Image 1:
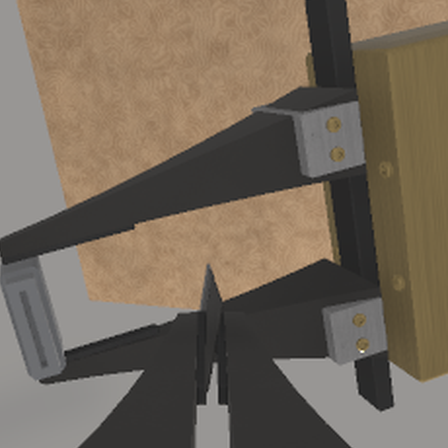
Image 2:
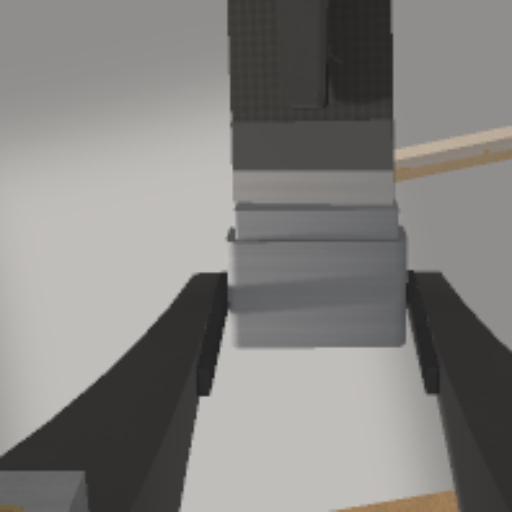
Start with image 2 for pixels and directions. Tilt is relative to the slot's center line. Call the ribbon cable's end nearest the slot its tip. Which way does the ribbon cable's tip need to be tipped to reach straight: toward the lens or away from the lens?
Away from the lens, by 9°.

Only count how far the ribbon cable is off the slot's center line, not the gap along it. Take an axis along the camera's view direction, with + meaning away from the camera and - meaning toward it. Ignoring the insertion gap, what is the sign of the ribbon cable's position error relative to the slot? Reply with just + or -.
-

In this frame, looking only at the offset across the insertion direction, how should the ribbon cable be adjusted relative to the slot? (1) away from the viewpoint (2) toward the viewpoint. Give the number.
1

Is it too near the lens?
Yes
